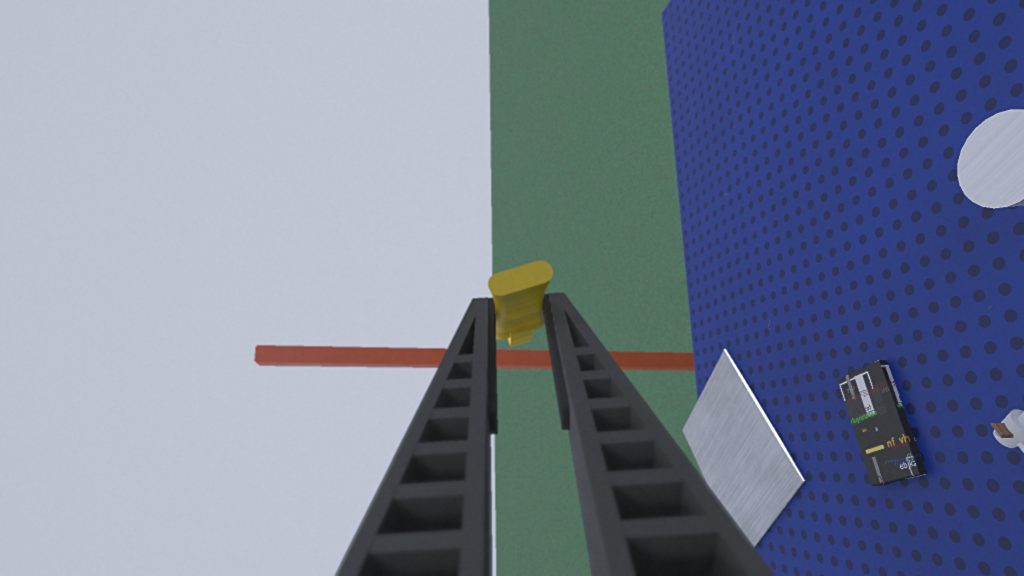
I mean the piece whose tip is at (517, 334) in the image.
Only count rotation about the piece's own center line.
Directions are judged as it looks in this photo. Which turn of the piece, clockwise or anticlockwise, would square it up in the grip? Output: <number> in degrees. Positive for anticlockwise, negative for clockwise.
-15
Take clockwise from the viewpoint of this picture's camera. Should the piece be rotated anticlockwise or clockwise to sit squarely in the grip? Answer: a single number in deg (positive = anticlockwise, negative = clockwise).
-15
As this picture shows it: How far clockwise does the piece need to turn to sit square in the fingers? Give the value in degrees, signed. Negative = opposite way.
+15
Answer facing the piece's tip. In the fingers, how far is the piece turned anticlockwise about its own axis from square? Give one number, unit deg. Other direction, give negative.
-15
